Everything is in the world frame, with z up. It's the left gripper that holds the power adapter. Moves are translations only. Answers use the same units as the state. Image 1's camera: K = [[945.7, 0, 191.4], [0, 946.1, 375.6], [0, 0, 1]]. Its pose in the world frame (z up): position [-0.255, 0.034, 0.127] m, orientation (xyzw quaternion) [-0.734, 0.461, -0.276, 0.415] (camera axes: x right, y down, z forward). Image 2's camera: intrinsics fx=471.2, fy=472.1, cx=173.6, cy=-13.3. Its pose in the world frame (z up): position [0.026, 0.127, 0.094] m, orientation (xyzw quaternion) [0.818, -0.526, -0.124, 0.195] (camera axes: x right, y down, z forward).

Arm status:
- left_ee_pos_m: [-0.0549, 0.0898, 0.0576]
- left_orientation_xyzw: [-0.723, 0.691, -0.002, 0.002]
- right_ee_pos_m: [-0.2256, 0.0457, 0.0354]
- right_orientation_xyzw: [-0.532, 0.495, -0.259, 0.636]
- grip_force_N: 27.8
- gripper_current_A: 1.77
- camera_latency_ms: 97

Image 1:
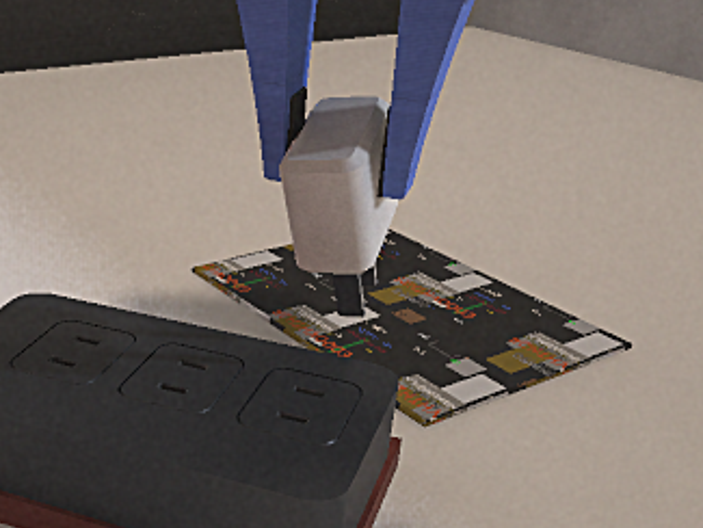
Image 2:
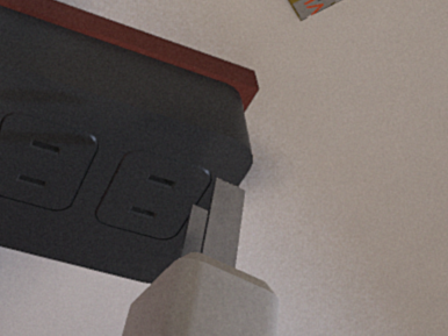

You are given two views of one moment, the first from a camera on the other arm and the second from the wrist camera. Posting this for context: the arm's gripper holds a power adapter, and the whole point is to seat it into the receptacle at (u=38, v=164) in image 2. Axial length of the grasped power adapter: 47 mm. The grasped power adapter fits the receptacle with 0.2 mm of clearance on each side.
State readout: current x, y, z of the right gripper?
[-0.2256, 0.0457, 0.0354]

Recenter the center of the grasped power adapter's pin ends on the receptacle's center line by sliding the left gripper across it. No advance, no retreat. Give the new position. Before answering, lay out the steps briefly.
Now at [-0.0549, 0.0898, 0.0576]
Move by [-0.0263, 0.0350, 0.0000]
x: -0.0549 - 0.0263 = -0.0812
y: 0.0898 + 0.0350 = 0.1248
z: 0.0576 + 0.0000 = 0.0576
So: [-0.0812, 0.1248, 0.0576]

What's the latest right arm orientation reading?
[-0.532, 0.495, -0.259, 0.636]
